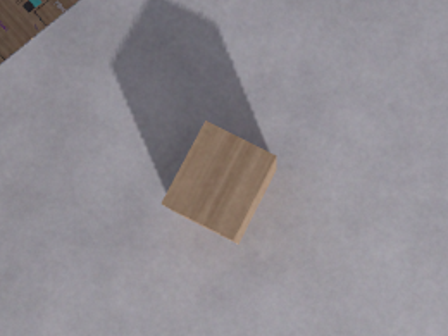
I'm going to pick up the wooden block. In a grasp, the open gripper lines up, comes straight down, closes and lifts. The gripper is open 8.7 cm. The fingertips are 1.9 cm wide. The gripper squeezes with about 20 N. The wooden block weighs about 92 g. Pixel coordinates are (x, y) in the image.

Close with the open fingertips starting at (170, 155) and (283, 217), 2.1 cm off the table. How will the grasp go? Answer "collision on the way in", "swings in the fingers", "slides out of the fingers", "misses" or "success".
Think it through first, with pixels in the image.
Way in: clear.
The fingers overlap it by 3.1 cm from their tips.
Width at the pads: 4.9 cm
Once gripped, the pads press on it head-on.
Weight: about 92 g
Center of mass: (222, 185), 0.2 cm horizontally from the middle of where it's gripped
The pads can hold that.
Answer: success
